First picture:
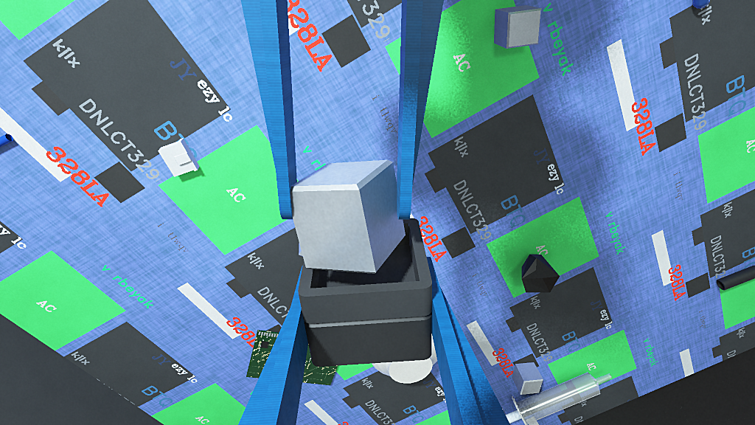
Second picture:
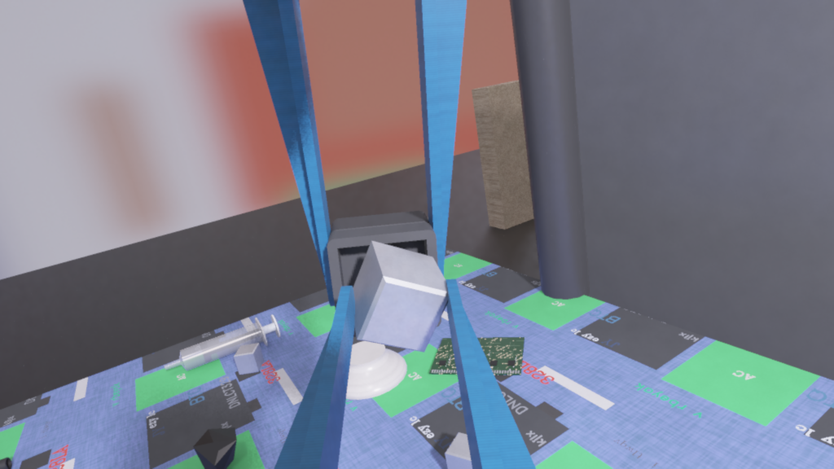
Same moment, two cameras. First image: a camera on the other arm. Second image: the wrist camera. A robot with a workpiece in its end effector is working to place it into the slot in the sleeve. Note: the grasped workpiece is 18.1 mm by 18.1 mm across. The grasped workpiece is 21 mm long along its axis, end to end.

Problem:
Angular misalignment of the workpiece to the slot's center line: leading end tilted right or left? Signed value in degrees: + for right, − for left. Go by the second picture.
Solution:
-6.0
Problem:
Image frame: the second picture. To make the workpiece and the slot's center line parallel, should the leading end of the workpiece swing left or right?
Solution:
Right
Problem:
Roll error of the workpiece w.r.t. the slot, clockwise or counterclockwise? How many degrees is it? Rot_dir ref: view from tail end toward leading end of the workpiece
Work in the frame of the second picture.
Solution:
Clockwise, 25.0°
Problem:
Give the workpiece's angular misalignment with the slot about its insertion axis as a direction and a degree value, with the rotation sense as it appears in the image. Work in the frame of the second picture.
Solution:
clockwise 25.0 deg
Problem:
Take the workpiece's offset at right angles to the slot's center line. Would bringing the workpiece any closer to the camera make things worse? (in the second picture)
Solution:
Yes
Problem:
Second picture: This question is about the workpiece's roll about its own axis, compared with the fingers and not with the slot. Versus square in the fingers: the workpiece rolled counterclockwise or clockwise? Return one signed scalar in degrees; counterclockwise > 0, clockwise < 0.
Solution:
-25.5
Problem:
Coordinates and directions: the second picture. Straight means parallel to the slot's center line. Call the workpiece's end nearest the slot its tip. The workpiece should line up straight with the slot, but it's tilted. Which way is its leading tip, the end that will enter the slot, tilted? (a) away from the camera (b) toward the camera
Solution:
b
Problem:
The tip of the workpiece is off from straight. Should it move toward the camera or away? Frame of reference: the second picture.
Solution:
away
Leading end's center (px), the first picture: (358, 254)
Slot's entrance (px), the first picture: (364, 252)
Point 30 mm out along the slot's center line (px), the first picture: (353, 139)
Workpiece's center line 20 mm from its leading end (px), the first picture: (341, 175)
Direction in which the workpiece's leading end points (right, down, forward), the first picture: [0.18, 0.92, 0.35]
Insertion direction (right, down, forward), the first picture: [0.07, 0.86, 0.50]
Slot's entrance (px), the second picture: (386, 285)
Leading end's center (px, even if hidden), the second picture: (390, 275)
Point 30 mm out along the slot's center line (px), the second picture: (392, 336)
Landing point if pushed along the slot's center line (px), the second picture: (390, 272)
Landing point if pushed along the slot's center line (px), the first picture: (358, 261)
